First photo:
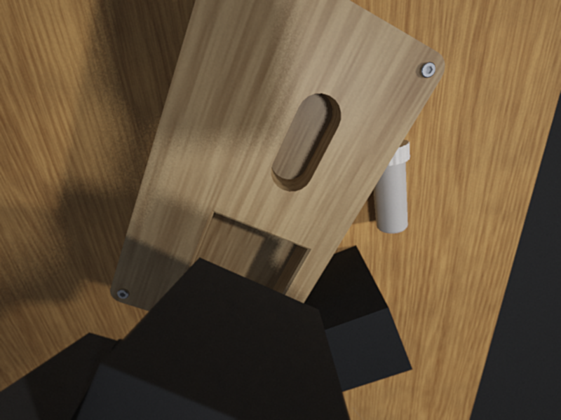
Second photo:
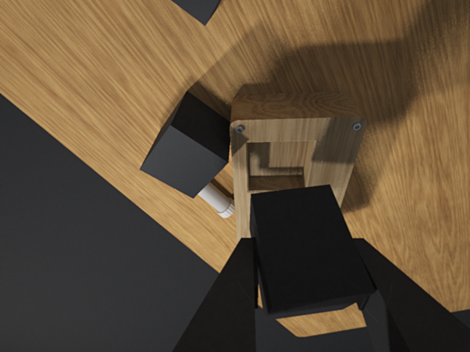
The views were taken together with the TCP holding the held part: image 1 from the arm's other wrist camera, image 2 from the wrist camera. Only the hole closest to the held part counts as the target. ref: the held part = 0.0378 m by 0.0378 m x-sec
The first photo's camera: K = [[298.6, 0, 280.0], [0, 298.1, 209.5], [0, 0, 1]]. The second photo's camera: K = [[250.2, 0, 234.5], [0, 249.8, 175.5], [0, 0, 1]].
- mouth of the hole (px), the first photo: (243, 271)
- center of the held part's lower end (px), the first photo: (233, 339)
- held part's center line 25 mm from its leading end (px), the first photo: (215, 404)
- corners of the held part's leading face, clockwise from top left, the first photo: (199, 257), (318, 309), (265, 415), (150, 368)
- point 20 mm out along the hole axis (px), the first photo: (238, 306)
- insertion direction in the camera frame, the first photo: [-0.03, -0.40, 0.92]
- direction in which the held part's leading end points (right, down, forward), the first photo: [0.00, -0.13, 0.99]
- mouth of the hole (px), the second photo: (278, 168)
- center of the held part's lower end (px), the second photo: (285, 208)
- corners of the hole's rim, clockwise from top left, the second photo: (247, 143), (314, 141), (305, 190), (248, 191)
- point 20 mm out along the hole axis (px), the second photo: (282, 190)
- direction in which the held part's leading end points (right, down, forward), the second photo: [-0.12, -0.80, 0.59]
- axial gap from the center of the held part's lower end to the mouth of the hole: 34.2 mm
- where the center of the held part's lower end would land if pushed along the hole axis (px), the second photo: (278, 168)
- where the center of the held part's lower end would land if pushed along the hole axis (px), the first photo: (243, 271)
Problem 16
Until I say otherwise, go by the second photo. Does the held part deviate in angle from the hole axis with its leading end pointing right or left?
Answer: left
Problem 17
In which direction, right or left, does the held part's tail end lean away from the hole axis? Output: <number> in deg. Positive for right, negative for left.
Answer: 5
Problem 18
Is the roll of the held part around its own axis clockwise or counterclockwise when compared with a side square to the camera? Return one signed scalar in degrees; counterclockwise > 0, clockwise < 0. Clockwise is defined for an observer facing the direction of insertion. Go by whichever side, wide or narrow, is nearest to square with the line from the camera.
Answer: -15
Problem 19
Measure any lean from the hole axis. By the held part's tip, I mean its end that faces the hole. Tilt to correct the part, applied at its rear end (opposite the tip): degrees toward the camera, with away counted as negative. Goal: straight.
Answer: 15°
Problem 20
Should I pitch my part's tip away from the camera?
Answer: Yes.
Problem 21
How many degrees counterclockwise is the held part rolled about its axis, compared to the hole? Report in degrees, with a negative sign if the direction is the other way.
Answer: 0
